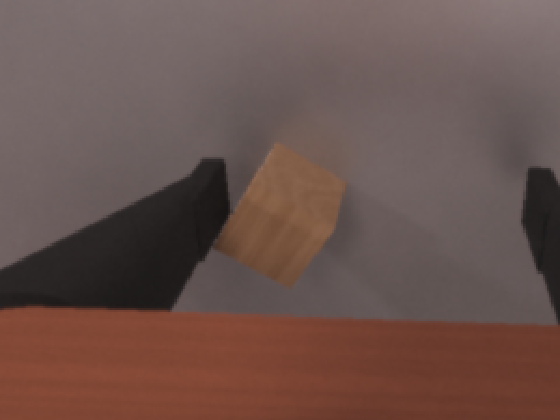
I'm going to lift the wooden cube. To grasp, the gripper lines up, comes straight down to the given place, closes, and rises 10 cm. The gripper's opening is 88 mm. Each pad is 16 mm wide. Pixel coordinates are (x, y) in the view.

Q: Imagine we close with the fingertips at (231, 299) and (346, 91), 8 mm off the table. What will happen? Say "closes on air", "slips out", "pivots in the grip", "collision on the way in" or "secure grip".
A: secure grip
